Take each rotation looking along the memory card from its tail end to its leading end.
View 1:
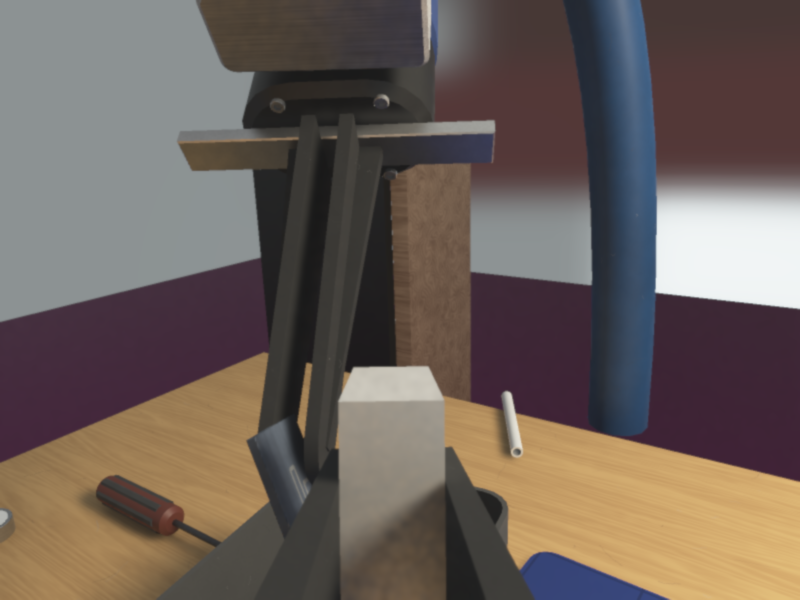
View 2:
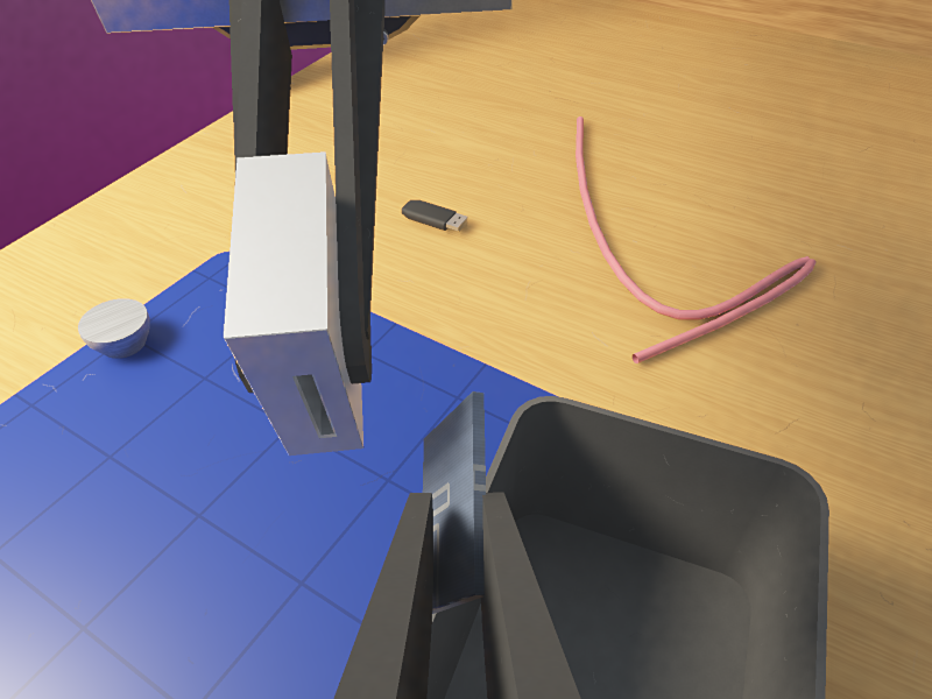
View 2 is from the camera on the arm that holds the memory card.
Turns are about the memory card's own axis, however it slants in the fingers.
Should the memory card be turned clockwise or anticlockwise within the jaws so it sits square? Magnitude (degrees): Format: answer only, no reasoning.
Anticlockwise, 22°
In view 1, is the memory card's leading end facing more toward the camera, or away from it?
Toward
